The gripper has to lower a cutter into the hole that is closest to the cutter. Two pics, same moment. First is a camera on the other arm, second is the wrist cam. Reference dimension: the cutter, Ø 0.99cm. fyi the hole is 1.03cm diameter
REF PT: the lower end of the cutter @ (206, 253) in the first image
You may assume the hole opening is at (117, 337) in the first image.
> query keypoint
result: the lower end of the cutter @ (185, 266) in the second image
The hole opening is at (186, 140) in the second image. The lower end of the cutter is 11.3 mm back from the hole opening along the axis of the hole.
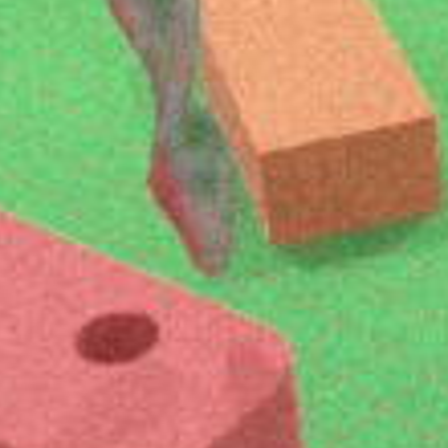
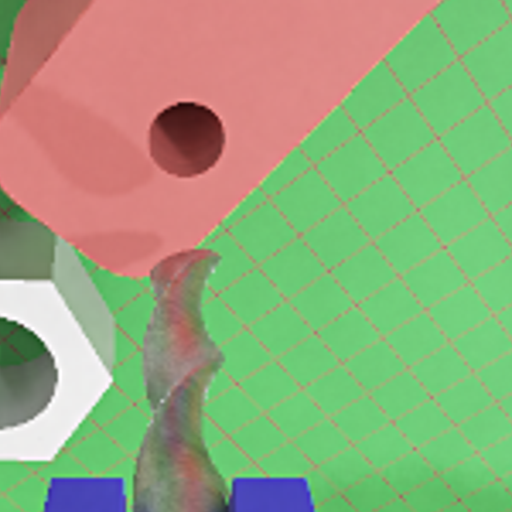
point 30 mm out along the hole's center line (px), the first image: (73, 127)
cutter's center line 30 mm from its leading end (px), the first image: (160, 36)
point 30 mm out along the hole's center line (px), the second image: (194, 255)
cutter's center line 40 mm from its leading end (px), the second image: (181, 448)
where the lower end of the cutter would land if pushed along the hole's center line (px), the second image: (182, 224)
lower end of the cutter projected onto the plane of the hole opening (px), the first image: (219, 328)
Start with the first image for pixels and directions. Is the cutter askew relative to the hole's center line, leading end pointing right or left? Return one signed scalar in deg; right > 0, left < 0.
+2
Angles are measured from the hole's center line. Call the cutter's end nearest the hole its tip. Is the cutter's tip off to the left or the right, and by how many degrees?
The right, 2°
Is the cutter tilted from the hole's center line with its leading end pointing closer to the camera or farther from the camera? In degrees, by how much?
farther, 2 deg
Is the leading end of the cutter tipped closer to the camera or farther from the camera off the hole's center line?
farther
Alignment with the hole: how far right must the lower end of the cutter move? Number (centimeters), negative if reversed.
-1.20
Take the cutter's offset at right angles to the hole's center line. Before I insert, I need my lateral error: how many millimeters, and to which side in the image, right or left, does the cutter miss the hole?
12.0 mm, right
